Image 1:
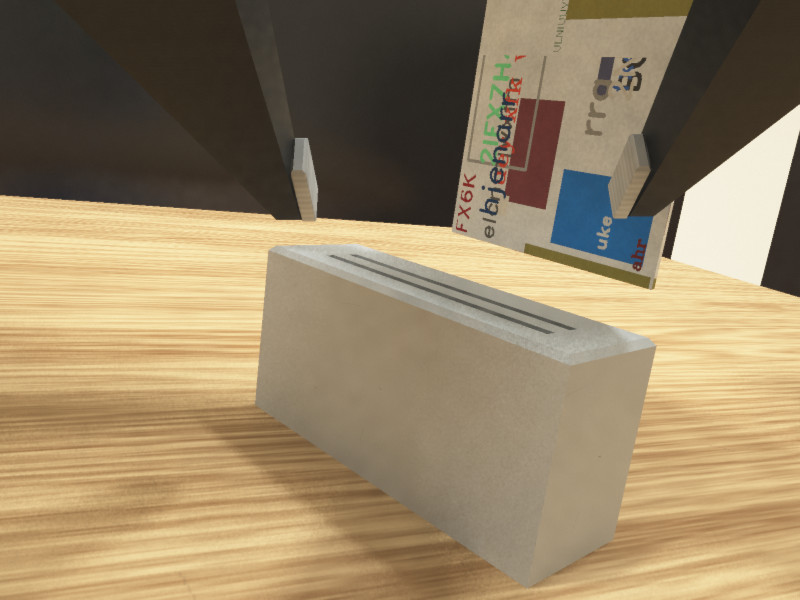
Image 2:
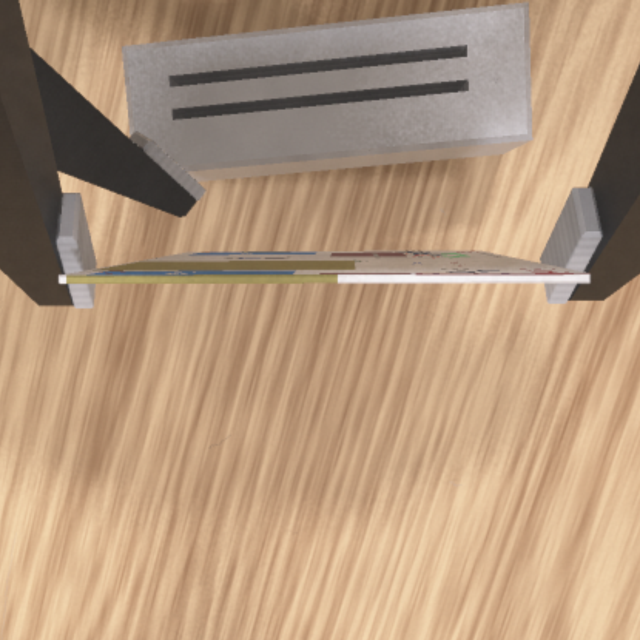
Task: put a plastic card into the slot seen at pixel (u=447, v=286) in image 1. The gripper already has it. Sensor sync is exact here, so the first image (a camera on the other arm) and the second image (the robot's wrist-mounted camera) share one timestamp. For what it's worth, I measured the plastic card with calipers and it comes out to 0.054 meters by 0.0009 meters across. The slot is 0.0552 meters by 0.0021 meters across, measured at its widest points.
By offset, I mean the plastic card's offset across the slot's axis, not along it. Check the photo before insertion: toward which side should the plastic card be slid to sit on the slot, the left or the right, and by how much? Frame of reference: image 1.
The left, 16.8 mm

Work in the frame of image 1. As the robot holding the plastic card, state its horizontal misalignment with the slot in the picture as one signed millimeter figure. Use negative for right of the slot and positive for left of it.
-16.8 mm

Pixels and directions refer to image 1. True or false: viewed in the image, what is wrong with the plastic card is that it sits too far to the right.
True

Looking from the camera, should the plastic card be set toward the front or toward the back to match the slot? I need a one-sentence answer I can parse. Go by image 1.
It should be set toward the front.

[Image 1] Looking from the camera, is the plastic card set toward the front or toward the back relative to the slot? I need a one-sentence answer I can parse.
It is set toward the back.
